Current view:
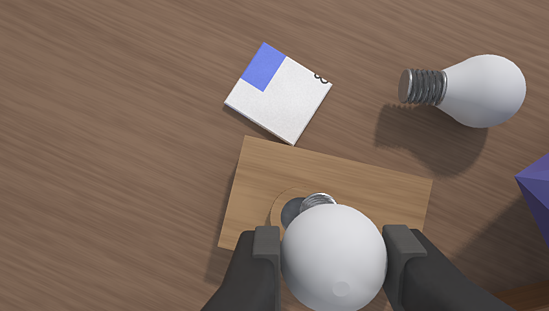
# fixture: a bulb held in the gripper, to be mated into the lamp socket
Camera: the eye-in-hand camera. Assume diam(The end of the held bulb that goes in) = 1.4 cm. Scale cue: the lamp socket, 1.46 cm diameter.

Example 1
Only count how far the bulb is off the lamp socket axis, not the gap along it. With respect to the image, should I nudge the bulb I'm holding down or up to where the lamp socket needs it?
down

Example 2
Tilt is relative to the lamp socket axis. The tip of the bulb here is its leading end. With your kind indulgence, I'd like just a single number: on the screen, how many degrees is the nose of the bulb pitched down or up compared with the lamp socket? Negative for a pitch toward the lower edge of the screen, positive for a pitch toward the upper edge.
+19°

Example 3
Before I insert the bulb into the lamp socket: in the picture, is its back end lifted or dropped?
Dropped

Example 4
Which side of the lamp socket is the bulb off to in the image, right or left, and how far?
Right, 6.1 mm

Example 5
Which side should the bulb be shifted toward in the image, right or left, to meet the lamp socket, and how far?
Left, 6.1 mm
